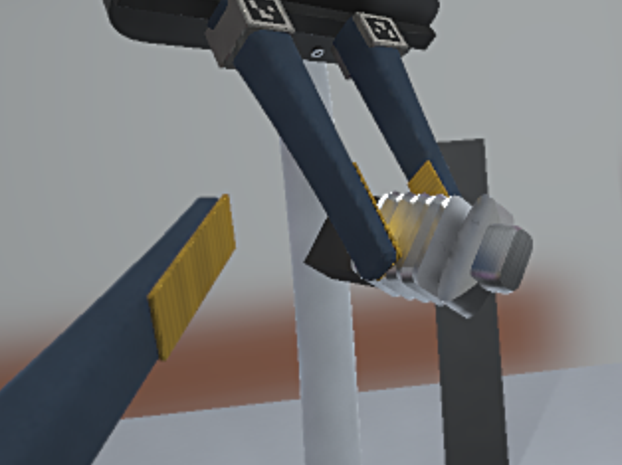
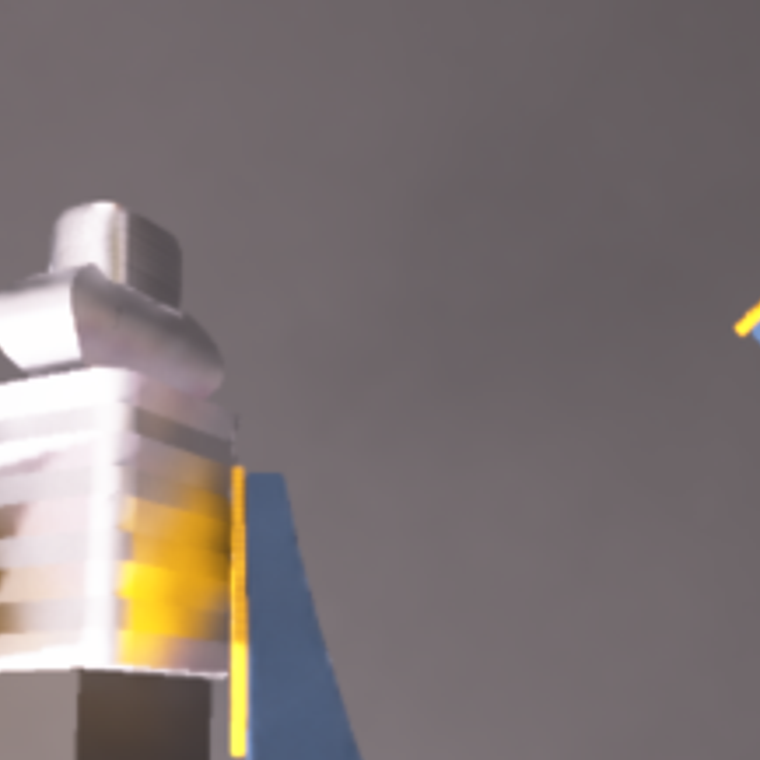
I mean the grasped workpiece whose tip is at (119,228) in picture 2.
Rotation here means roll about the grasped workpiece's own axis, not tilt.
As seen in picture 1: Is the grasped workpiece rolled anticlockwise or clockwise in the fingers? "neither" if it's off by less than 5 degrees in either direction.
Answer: Clockwise
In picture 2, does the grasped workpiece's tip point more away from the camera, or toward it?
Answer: Away
